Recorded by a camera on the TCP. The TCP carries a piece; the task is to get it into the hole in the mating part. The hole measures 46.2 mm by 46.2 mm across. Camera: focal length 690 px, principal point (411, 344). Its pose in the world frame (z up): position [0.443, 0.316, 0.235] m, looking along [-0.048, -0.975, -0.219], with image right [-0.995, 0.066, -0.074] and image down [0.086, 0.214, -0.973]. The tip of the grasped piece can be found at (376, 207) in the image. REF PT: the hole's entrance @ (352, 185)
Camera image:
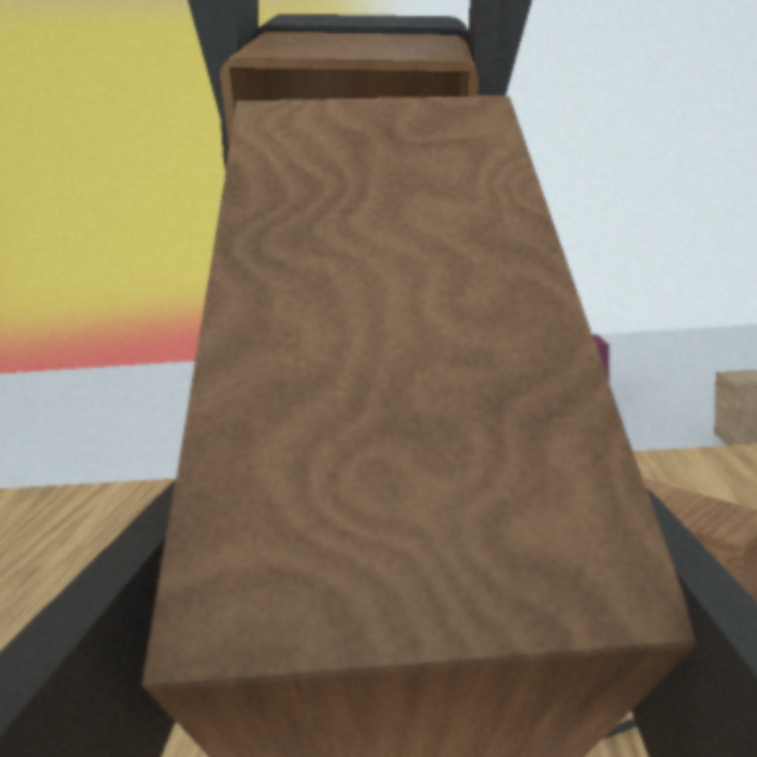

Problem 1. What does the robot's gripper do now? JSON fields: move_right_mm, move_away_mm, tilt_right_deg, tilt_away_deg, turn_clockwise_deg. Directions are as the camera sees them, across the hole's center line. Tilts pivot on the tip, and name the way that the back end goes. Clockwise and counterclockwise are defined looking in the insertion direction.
{"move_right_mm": -5.5, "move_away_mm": 2.7, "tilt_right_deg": -9, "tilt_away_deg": -15, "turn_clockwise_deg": 0}
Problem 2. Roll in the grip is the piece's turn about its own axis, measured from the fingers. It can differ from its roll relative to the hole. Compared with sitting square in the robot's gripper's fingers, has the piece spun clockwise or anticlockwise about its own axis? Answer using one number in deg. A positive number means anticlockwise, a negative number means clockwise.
-0.8
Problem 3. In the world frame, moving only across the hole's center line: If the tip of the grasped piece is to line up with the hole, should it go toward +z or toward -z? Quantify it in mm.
-z, 0.8 mm
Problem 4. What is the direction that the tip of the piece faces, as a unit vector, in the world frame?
[-0.01, -0.81, 0.59]
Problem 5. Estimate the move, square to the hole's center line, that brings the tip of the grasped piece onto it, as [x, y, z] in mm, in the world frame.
[6.0, -0.9, -0.8]
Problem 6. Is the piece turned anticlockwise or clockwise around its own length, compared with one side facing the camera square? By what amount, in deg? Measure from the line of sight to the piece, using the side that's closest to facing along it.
clockwise, 3.0°
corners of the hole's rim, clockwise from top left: (228, 67), (469, 71), (457, 286), (254, 282)
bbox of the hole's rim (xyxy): [228, 67, 469, 286]
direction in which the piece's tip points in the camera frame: [-0.08, -0.75, 0.66]
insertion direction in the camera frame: [0.01, -0.53, 0.85]
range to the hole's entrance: 14.9 cm
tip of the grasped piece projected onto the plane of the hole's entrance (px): (381, 179)
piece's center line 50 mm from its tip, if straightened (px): (355, 350)
